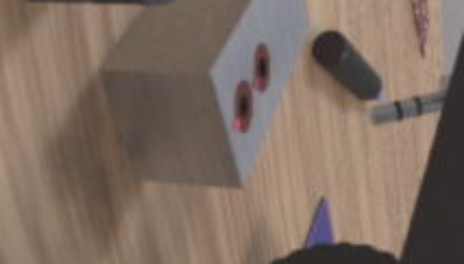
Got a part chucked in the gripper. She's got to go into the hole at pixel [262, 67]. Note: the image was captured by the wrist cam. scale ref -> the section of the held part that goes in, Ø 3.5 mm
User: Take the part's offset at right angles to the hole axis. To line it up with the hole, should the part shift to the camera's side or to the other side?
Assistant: the other side
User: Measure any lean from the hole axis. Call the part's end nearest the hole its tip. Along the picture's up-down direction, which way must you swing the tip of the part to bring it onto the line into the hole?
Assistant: Upward
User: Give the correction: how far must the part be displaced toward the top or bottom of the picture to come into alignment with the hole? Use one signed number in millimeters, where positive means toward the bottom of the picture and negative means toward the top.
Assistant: -8 mm
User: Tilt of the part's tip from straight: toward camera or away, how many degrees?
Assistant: Toward, 25°
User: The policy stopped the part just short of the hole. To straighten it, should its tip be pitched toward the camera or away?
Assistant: Its tip should be pitched away from the camera.
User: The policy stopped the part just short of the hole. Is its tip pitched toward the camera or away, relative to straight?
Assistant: Its tip is pitched toward the camera.
